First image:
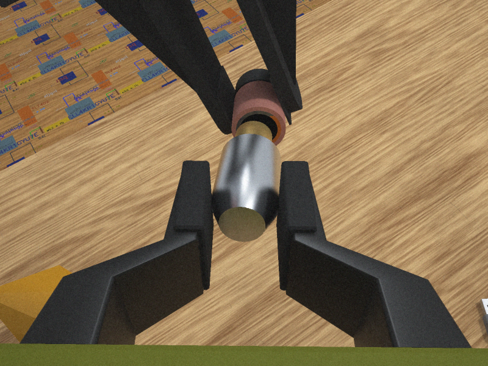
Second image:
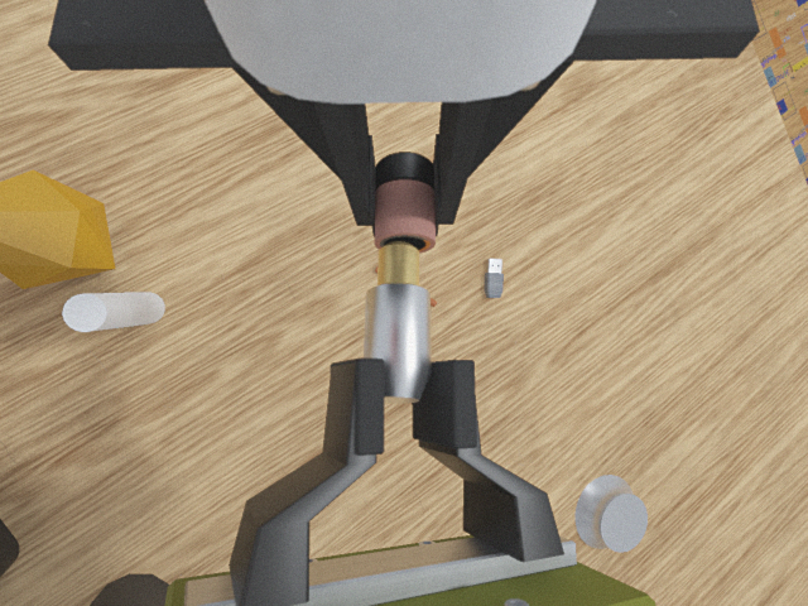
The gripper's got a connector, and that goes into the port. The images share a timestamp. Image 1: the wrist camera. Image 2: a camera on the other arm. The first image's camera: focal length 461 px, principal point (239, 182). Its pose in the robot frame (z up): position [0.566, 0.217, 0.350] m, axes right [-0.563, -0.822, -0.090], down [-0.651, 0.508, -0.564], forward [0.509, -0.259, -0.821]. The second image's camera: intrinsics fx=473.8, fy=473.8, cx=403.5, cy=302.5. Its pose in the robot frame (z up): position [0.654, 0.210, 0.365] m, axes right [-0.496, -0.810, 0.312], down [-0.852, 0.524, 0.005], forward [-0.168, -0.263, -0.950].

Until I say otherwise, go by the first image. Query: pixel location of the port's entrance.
(258, 129)

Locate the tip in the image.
(254, 134)

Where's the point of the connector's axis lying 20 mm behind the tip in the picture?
(249, 172)

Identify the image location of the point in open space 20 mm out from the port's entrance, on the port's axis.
(257, 172)

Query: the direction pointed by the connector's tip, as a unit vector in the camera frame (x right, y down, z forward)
[0.10, -0.60, 0.79]

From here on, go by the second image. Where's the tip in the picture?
(398, 247)

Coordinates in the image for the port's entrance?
(405, 244)

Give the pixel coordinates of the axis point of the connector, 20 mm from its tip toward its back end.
(397, 317)

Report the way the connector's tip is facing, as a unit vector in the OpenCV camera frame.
[0.01, -0.94, 0.33]

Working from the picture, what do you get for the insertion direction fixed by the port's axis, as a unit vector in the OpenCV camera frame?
[0.00, -0.97, 0.24]

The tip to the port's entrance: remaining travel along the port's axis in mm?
0.8 mm

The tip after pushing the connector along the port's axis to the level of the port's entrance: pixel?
(398, 245)

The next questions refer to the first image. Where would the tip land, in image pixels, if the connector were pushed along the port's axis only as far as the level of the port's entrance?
(254, 132)

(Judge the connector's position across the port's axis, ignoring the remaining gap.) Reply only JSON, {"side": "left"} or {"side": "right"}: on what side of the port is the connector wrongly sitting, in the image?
{"side": "left"}

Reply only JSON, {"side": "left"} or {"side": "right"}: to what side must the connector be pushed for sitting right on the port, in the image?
{"side": "right"}
